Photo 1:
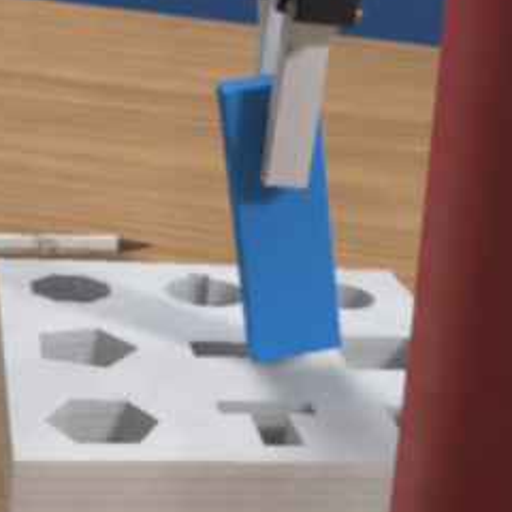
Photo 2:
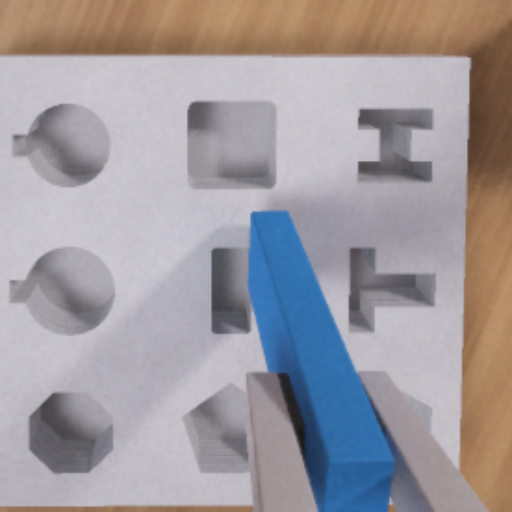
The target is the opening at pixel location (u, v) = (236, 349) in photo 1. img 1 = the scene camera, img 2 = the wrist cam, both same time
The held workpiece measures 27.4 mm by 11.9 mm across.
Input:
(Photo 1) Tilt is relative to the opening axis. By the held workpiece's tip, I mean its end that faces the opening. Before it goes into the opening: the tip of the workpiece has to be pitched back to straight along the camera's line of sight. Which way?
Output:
Toward the lens
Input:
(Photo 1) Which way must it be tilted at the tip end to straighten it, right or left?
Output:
left
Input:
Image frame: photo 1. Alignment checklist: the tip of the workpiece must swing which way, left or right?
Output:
left
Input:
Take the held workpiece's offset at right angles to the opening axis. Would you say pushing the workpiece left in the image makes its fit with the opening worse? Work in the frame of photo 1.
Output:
No
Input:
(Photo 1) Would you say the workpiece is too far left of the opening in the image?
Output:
No
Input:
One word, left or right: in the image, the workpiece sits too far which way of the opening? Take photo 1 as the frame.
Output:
right
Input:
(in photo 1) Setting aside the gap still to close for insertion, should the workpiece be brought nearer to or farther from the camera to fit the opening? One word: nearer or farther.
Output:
farther
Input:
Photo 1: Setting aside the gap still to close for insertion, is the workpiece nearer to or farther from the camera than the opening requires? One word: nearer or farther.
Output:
nearer
